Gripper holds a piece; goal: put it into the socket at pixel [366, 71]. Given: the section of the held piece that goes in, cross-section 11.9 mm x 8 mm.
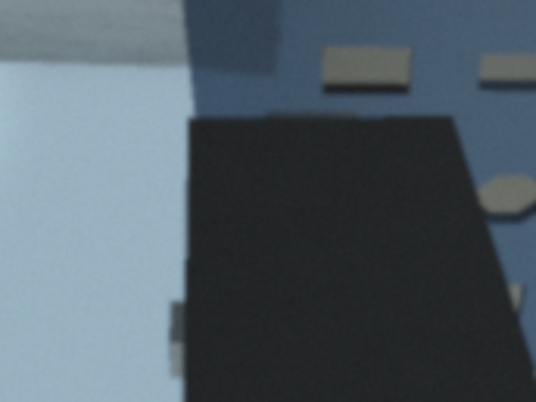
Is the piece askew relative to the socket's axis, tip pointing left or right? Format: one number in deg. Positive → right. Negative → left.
-7
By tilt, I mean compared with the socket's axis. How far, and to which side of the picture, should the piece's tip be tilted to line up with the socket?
7° to the right
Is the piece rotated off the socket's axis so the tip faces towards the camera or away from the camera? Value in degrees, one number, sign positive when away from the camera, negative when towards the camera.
3
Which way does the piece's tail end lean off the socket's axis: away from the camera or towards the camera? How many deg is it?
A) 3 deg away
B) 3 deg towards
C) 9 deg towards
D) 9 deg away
B
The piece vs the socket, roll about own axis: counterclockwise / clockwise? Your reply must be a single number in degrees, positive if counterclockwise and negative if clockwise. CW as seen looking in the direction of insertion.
-4
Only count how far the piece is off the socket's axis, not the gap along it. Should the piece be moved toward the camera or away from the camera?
toward the camera
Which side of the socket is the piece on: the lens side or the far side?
the far side
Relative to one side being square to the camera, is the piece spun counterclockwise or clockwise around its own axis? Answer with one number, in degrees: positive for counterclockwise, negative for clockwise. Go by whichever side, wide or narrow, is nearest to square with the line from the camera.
-10
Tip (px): (308, 133)
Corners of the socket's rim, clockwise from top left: (321, 47), (412, 47), (409, 95), (321, 94)
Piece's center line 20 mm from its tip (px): (323, 240)
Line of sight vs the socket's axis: 38 deg
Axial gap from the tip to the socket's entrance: 0.94 cm
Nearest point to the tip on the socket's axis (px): (367, 116)
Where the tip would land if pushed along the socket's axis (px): (311, 88)
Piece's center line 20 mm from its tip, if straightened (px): (303, 247)
